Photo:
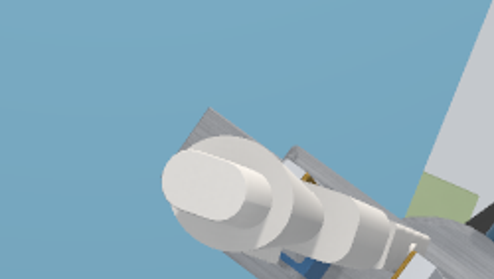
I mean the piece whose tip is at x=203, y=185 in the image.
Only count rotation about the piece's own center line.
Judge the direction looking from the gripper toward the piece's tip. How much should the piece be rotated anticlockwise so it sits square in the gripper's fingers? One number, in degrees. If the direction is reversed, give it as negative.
17
